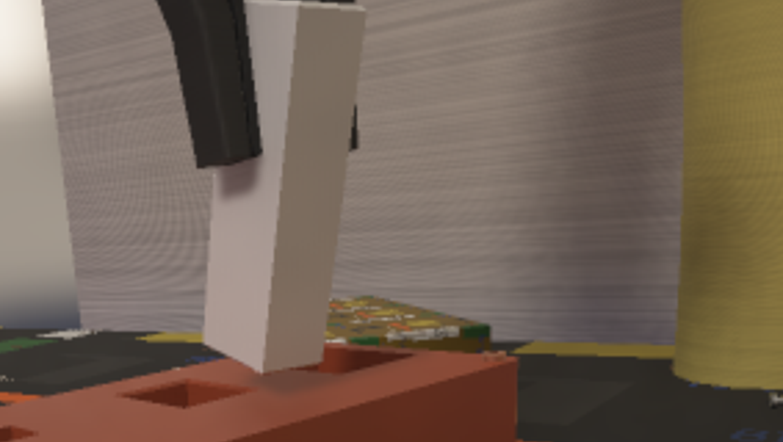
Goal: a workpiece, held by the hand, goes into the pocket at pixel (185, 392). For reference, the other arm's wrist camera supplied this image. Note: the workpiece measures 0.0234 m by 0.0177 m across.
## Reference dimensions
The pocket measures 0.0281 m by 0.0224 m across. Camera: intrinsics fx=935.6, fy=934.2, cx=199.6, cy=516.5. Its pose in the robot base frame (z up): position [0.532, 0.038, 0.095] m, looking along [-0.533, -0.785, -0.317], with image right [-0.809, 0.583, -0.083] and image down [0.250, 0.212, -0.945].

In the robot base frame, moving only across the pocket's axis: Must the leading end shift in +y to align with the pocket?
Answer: no
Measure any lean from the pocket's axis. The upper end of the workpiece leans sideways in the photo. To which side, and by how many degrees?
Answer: Right, 8°
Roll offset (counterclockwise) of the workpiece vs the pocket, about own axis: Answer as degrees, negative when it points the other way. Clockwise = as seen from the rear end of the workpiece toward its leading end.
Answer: -4
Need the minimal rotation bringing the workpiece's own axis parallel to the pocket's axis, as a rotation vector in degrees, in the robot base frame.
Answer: [13, 1, 0]
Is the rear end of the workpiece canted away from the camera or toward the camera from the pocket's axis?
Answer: toward
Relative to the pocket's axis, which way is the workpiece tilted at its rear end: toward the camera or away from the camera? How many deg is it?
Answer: toward, 10°
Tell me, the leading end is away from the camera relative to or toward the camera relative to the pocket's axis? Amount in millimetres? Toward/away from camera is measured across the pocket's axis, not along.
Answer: Can't tell exactly from this view: probably between 16.0 mm toward and 1.0 mm toward. A closer look or another angle would help.
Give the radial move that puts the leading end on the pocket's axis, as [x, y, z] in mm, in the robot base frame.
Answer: [11.3, -16.8, 0.0]
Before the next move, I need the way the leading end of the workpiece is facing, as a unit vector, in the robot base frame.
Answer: [0.01, -0.22, -0.97]
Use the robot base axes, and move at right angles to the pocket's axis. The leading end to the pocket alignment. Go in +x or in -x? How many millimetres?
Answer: +x, 11.3 mm
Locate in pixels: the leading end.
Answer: (261, 355)
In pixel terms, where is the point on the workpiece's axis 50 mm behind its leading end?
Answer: (282, 131)
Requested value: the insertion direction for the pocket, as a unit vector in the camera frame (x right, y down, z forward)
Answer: [0.08, 0.94, 0.32]
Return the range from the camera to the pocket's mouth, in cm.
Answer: 23.6 cm
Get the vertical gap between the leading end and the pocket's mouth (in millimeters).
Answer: 8.6 mm
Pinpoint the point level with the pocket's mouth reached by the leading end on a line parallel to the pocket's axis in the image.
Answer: (263, 391)
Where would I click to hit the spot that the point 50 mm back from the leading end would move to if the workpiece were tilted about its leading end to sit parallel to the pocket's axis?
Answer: (247, 131)
